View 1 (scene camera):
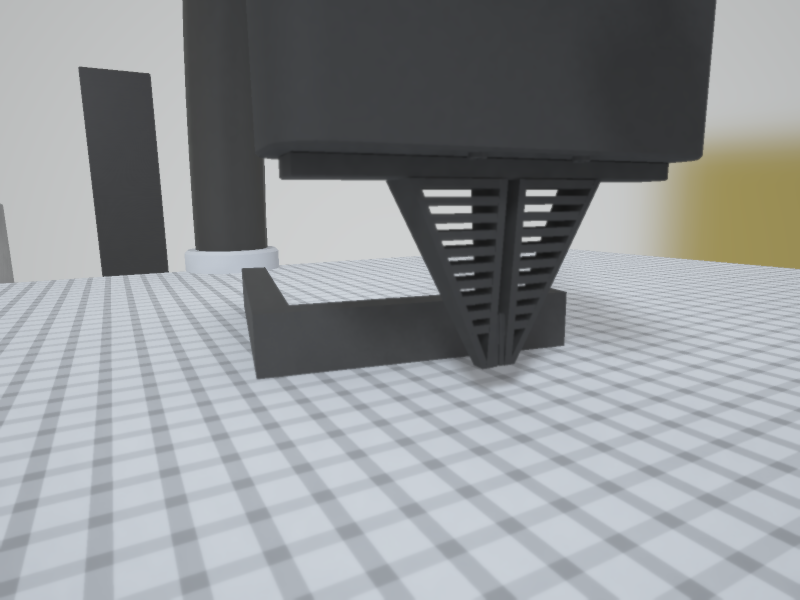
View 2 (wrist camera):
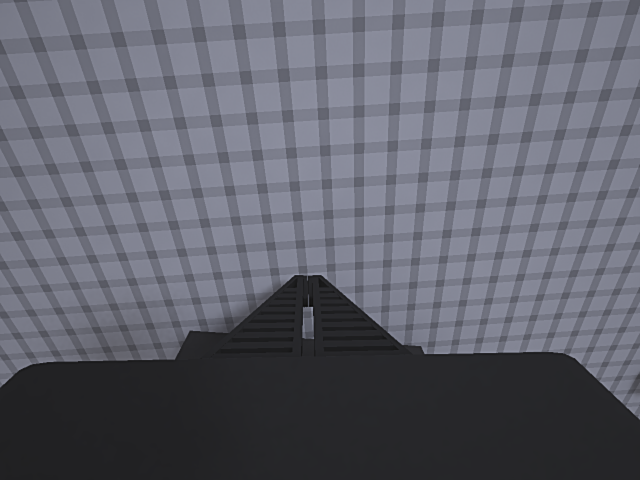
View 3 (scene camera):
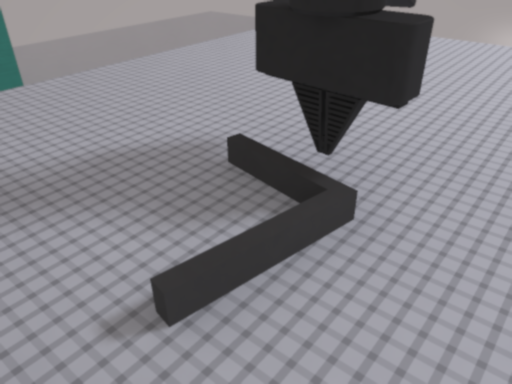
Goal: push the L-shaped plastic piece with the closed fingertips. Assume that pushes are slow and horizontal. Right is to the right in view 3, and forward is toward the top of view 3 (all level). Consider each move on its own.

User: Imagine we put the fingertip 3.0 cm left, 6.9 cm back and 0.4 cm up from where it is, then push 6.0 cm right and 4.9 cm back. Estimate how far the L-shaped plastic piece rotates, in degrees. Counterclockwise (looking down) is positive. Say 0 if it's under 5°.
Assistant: -25

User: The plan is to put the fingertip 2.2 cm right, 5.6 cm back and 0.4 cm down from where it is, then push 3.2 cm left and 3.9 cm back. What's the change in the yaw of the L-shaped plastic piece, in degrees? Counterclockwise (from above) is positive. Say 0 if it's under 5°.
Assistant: -10

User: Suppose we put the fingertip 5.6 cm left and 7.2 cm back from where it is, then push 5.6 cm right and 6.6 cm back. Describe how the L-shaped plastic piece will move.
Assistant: It slides along with almost no turn.
